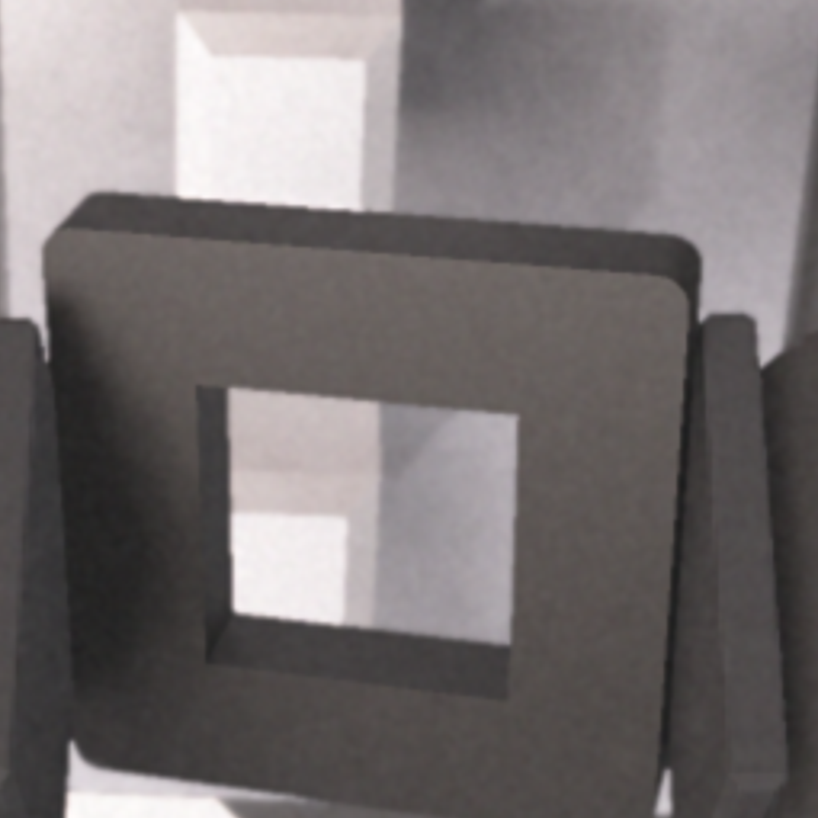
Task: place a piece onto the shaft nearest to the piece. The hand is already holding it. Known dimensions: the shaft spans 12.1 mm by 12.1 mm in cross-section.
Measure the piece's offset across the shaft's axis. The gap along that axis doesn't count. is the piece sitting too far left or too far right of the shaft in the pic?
too far right

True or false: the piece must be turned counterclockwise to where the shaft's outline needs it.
False

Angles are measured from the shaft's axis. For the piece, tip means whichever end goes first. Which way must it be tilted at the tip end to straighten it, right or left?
left

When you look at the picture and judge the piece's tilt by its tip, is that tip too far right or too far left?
The tip is too far right.

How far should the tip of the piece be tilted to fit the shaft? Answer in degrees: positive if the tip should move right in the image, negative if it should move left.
-13°

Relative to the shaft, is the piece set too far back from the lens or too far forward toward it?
Too far back from the lens, 2 mm.
